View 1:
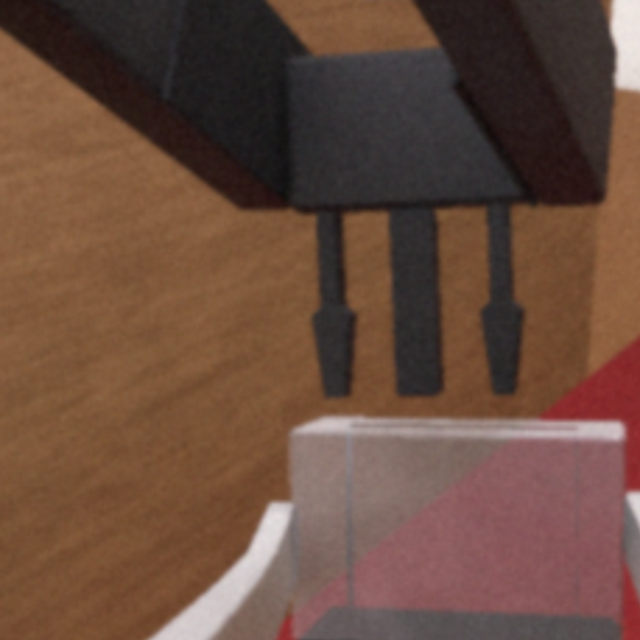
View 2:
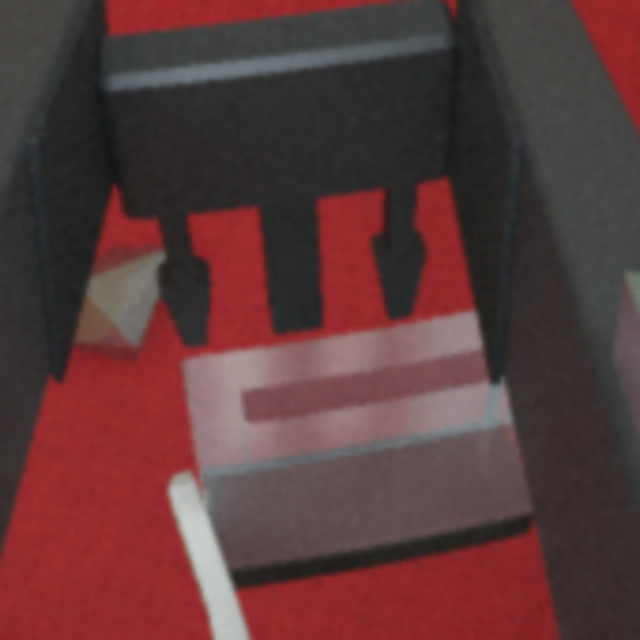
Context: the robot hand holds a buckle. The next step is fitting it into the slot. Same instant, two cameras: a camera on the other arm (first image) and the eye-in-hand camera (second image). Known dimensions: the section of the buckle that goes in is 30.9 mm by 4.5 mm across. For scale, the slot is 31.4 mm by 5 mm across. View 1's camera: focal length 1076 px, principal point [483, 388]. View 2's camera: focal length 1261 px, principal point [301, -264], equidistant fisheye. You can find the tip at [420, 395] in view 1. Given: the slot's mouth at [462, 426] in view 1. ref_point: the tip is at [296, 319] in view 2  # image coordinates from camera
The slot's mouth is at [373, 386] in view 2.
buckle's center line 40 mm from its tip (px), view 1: [409, 113]
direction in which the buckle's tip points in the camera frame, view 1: [0.03, 0.99, 0.10]
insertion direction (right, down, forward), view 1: [0.00, 1.00, 0.08]
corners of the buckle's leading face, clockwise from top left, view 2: [179, 318], [405, 288], [413, 317], [183, 349]
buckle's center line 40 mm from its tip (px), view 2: [279, 96]
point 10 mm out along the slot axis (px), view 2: [375, 340]
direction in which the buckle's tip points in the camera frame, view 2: [0.04, 0.87, 0.49]
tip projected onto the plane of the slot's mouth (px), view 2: [296, 335]
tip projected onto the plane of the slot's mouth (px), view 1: [420, 418]
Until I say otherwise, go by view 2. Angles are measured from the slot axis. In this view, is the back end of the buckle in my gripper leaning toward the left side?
Yes
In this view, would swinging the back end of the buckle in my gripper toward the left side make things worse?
Yes
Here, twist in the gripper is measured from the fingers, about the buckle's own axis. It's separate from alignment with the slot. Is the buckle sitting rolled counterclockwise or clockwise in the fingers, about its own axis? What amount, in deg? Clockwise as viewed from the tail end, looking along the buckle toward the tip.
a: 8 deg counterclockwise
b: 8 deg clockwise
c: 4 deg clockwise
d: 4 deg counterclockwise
a
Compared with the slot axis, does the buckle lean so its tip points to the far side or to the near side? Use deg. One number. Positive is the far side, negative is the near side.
2
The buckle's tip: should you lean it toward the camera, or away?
toward
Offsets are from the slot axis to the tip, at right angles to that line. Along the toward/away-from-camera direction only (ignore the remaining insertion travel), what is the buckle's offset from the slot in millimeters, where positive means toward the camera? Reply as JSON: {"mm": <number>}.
{"mm": -8}
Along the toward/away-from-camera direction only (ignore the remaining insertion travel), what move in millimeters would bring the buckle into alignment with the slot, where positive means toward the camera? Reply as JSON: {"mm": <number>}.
{"mm": 8}
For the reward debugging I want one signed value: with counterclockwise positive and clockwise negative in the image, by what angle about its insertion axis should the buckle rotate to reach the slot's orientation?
2°
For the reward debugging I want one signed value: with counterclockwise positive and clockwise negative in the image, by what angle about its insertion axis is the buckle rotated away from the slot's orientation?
-2°
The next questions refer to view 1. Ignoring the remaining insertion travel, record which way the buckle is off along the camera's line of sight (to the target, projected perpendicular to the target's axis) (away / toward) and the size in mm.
Away, 11 mm
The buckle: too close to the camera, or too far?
Too far
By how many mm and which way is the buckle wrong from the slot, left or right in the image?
6 mm left
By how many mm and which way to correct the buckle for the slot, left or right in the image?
6 mm right
